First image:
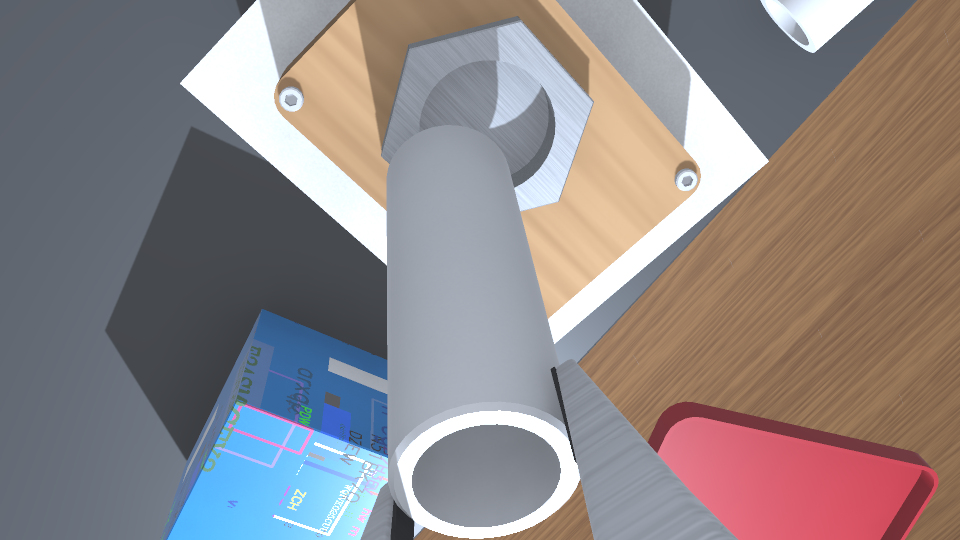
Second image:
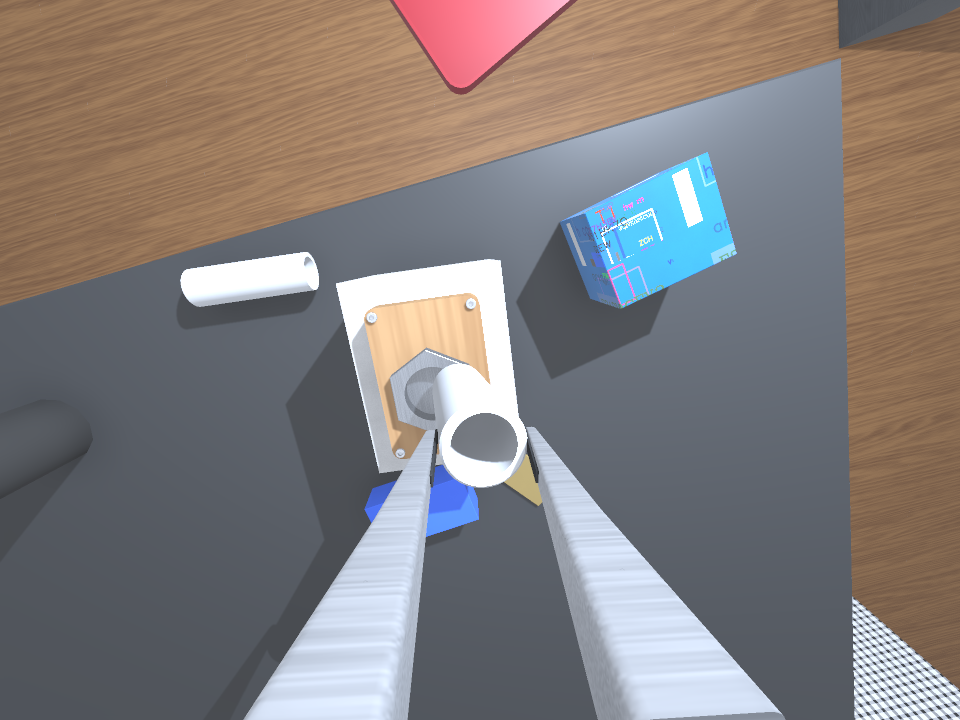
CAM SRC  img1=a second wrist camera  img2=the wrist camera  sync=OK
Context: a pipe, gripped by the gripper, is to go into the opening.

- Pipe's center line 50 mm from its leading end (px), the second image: (467, 408)
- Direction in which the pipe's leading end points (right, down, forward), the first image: [-0.09, -0.57, 0.82]
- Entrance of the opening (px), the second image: (433, 394)
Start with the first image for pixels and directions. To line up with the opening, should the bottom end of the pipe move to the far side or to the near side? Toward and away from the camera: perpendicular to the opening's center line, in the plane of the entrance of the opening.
Near side
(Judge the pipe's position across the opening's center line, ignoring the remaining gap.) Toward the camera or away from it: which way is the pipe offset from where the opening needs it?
Away
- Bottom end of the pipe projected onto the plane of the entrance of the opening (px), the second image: (458, 387)
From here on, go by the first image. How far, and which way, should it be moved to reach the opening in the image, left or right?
14.3 mm right
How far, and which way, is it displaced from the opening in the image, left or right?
14.3 mm left
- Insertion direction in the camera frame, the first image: [-0.10, -0.42, 0.90]
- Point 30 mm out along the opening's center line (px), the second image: (429, 412)
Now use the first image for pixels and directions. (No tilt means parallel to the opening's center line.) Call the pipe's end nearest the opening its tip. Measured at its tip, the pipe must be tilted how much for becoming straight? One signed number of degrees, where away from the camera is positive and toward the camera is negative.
+9°
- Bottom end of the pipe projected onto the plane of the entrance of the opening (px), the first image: (447, 177)
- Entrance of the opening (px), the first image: (487, 129)
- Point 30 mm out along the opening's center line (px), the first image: (501, 162)
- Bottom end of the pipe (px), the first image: (448, 182)
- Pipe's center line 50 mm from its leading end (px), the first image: (462, 288)
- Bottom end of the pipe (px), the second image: (458, 389)
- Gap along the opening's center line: 4.1 mm
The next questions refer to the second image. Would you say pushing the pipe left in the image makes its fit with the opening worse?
No
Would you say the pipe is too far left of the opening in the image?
No
